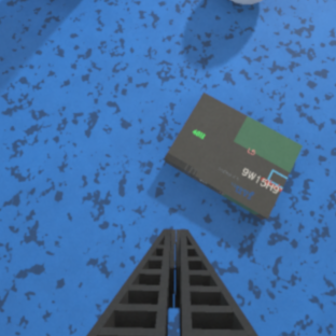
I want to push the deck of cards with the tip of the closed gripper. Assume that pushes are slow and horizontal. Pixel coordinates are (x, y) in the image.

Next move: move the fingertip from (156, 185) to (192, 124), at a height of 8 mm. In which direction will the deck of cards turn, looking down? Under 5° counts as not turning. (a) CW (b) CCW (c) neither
a
